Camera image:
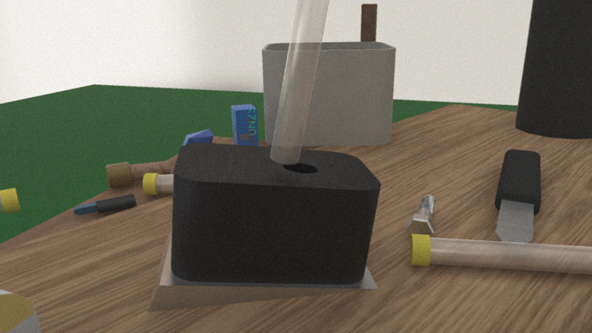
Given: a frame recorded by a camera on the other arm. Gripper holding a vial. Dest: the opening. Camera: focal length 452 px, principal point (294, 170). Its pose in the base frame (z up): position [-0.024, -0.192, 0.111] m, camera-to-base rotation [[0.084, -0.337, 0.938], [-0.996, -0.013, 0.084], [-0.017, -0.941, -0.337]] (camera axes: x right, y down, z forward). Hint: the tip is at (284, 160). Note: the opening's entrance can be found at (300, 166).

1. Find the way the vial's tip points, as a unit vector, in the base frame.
[-0.05, 0.19, -0.98]
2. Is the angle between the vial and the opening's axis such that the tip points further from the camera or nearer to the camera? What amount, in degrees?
1° nearer
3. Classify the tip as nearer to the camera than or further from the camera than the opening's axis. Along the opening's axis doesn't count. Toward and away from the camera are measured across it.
nearer
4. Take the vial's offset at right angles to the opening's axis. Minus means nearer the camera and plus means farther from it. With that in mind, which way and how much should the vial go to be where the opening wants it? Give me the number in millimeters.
+11.3 mm
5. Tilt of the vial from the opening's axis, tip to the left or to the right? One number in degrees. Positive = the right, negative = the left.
-4
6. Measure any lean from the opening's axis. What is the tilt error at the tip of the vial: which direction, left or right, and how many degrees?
Left, 4°
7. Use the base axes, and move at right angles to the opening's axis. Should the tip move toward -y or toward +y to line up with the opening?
-y
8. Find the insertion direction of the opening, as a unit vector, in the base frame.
[-0.03, 0.13, -0.99]
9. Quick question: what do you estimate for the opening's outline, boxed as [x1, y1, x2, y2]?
[283, 161, 318, 172]
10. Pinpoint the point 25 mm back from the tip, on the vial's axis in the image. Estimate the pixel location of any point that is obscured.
(295, 99)
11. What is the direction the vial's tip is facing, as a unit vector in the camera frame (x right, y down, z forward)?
[-0.18, 0.94, 0.30]
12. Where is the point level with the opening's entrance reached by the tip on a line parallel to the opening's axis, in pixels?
(282, 173)
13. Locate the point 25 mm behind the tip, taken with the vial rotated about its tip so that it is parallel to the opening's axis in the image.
(290, 99)
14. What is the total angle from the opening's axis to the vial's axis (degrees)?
4
